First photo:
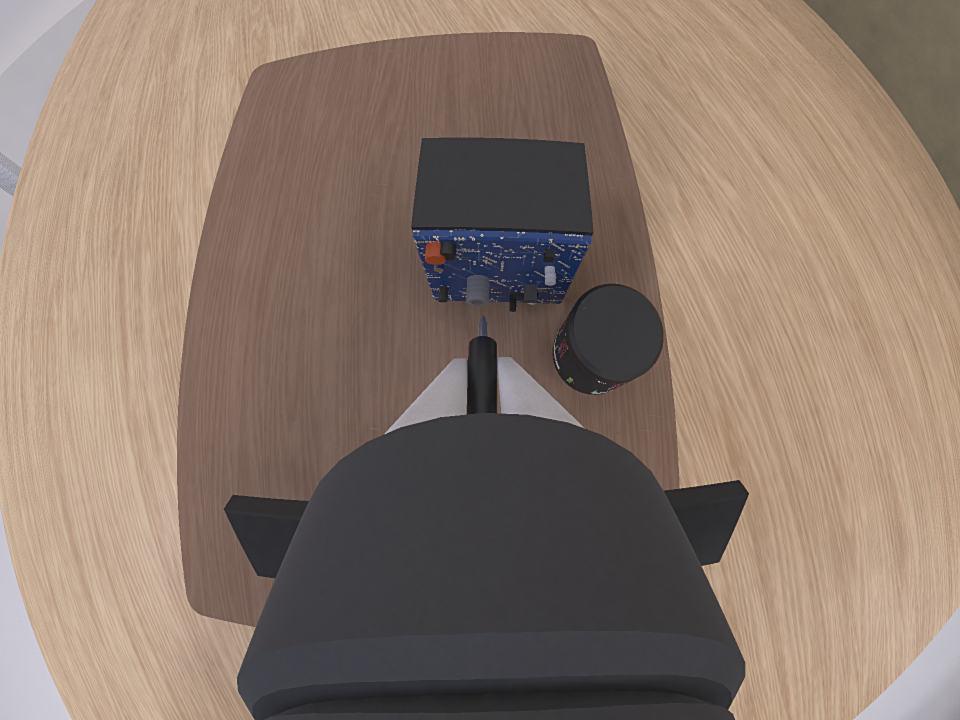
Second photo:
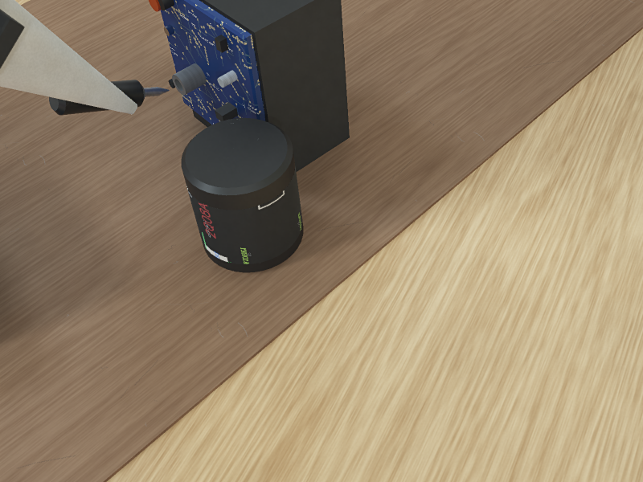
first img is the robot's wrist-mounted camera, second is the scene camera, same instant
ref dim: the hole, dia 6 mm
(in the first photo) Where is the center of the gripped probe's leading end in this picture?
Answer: x=483, y=315
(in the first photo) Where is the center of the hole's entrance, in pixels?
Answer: x=477, y=302
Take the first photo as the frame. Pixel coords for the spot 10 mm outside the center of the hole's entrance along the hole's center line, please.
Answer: x=476, y=324
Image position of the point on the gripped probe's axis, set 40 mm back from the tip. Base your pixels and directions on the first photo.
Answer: x=481, y=392
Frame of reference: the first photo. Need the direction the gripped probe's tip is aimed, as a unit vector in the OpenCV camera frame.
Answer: [0.02, -0.80, 0.60]
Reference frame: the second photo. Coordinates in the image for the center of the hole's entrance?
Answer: x=178, y=85
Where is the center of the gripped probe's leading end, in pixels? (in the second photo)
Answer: x=168, y=90
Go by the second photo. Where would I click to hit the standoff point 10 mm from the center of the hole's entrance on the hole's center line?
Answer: x=160, y=95
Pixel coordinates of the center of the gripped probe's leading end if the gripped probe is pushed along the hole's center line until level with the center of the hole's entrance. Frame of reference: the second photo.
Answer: x=181, y=83
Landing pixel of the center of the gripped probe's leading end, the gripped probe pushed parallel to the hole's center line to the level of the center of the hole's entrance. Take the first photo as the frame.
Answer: x=483, y=300
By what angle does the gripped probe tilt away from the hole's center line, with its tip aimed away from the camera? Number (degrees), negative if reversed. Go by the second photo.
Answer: 17
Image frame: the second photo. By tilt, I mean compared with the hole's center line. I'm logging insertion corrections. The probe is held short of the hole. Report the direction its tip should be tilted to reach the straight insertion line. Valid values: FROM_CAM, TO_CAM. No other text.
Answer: TO_CAM
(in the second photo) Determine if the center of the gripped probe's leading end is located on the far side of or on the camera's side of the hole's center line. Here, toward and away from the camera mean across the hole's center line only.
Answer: camera's side
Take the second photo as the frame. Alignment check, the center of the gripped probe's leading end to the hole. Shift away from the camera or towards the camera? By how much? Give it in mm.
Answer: away, 4 mm
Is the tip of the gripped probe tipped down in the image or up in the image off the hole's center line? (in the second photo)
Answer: down
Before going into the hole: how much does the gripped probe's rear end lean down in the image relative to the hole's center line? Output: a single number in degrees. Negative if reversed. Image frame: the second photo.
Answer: -19
